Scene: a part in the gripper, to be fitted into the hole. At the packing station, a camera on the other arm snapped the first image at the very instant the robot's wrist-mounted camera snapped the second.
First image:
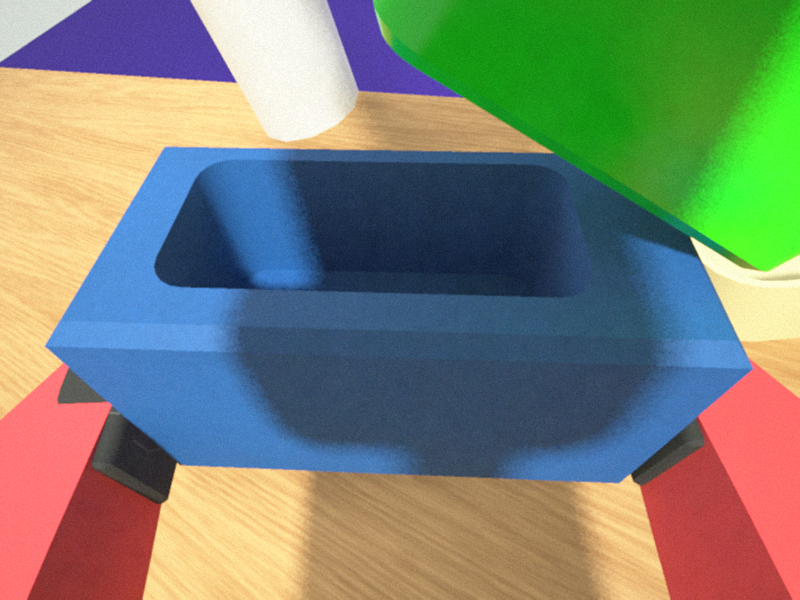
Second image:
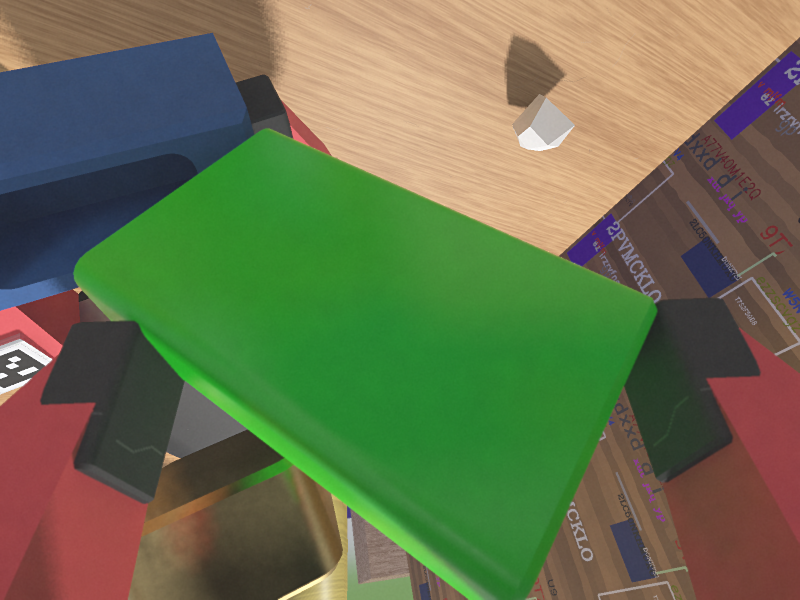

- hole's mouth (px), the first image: (375, 219)
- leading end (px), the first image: (582, 123)
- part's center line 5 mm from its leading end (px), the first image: (631, 74)
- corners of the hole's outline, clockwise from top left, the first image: (205, 158), (563, 165), (601, 298), (141, 286)
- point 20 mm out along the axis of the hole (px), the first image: (360, 4)
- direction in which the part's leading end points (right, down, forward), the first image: [-0.51, 0.52, 0.68]
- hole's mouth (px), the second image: (88, 224)
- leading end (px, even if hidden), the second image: (199, 226)
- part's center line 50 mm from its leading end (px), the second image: (441, 367)
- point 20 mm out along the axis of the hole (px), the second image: (94, 305)
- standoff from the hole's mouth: 10 mm
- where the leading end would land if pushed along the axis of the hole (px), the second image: (190, 190)
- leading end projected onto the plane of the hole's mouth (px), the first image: (553, 214)
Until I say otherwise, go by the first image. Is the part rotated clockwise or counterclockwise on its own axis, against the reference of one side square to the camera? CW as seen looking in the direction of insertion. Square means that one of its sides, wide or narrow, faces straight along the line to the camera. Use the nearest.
counterclockwise
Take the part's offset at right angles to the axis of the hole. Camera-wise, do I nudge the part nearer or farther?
nearer
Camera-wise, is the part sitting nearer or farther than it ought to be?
farther
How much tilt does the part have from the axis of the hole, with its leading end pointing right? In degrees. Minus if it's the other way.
-31
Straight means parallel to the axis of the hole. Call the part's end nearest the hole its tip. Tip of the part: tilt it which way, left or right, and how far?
31° to the right
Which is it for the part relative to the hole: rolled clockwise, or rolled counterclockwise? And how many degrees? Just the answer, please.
counterclockwise, 1 degree
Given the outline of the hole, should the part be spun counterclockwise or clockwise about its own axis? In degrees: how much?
clockwise, 1 degree
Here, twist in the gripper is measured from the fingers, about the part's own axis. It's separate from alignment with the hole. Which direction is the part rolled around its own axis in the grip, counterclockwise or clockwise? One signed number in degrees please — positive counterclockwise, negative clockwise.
0
